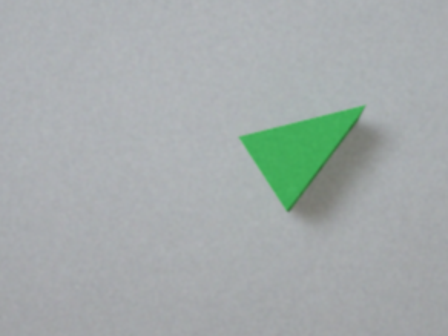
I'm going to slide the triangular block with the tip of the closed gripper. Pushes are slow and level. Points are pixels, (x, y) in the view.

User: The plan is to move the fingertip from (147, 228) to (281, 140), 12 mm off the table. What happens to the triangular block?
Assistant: It slides, and turns clockwise by about 35° (seen from above).

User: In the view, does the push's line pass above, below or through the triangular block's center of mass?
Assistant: Above it

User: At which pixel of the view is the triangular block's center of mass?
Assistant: (297, 155)
